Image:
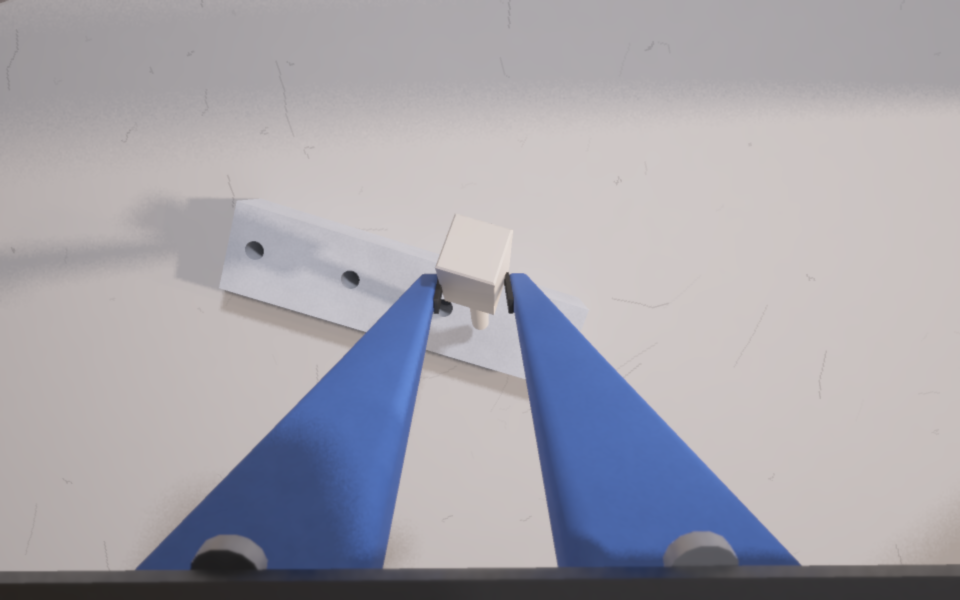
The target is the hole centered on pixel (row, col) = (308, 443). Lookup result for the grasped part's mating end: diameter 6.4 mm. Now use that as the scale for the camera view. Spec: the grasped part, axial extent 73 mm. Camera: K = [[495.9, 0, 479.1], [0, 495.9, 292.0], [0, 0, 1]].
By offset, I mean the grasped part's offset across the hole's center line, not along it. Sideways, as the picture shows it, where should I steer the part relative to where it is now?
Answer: Further left

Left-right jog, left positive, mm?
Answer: 14.9 mm

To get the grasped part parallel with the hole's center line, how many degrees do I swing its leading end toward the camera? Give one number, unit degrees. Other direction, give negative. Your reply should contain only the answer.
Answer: +29.9

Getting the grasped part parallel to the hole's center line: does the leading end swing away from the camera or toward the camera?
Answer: toward

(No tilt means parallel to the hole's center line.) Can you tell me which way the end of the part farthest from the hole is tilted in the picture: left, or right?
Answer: Left

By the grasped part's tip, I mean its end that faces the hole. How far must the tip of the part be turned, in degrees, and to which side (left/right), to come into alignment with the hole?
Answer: 5.1 degrees, left
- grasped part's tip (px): [480, 322]
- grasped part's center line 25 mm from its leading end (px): [478, 303]
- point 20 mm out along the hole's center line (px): [439, 321]
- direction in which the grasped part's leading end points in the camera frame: [0.02, 0.30, 0.95]
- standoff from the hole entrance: 12.4 mm
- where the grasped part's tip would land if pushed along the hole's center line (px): [480, 313]
